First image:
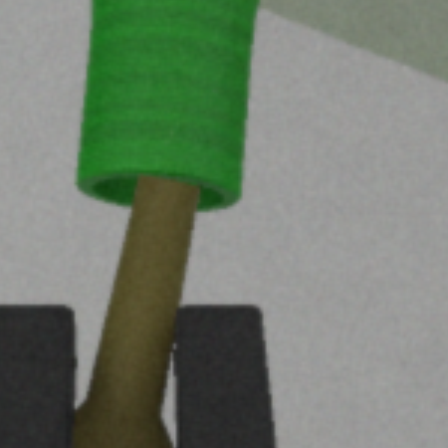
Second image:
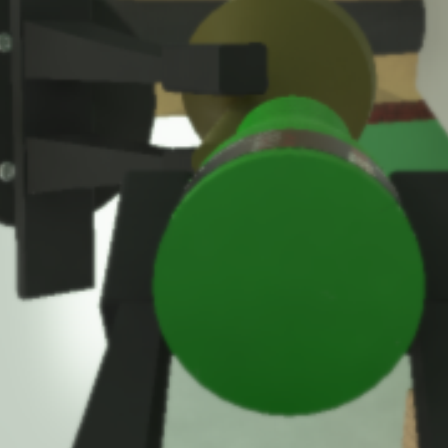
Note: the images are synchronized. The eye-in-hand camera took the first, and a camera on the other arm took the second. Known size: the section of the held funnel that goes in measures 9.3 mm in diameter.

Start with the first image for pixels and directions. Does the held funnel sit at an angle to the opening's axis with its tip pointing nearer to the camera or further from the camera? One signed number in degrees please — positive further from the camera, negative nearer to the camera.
-11
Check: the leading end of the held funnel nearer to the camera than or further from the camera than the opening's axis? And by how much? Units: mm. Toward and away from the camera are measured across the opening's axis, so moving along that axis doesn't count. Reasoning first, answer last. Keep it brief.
Tip at (169, 181), opening at (157, 194)
Gap along the axis ≈ 1.8 mm
Pushed straight in, it lands at (171, 167)
Its miss has a component of 28.2 px nearer to the camera
Scale that way ≈ 1.93 px/mm
Offset = 28.2 / 1.93 = 14.6 mm
Final answer: Nearer, 14.6 mm
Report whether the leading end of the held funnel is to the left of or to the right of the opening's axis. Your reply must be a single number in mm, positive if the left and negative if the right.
-1.4
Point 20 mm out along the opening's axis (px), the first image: (144, 346)
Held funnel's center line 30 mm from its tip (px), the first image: (119, 429)
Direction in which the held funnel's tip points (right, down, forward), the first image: [0.20, -0.98, 0.00]
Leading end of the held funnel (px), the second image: (211, 162)
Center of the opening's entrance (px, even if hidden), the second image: (292, 156)
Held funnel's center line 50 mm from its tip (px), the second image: (270, 93)
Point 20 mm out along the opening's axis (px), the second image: (293, 136)
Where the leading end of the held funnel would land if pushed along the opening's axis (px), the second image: (210, 164)
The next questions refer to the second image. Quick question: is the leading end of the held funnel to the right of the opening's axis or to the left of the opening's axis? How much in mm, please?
Left, 14.6 mm
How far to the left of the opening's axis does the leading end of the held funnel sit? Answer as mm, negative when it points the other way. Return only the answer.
14.6
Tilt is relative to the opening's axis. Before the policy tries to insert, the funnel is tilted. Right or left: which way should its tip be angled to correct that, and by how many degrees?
Right, 11 degrees
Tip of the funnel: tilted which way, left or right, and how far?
11° to the left
